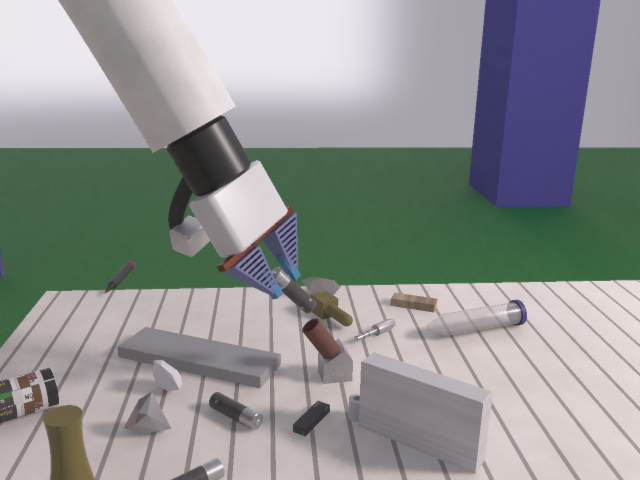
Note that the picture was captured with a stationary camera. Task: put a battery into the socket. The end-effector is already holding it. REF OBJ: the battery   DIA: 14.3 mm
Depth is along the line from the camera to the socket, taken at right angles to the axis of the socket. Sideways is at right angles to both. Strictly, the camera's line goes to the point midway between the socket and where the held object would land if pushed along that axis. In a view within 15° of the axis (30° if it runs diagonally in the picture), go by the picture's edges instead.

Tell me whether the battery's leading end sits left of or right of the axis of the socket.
right
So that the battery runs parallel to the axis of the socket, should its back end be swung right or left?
right
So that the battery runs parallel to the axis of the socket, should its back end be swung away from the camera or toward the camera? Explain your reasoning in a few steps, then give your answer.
If it were straight, the battery would be seen about 63° from end-on
It's seen about 57° from end-on
Its back end leans 63 - 57 = 6° toward the camera, so its tip points away from the camera
So: away
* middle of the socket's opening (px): (310, 325)
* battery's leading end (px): (310, 307)
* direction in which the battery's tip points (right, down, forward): [0.61, 0.62, 0.49]
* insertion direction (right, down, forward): [0.54, 0.75, 0.38]
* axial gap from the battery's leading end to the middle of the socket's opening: 13.5 mm
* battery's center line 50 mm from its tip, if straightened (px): (278, 266)
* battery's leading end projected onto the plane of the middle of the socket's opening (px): (318, 317)
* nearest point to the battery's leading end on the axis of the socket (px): (302, 314)
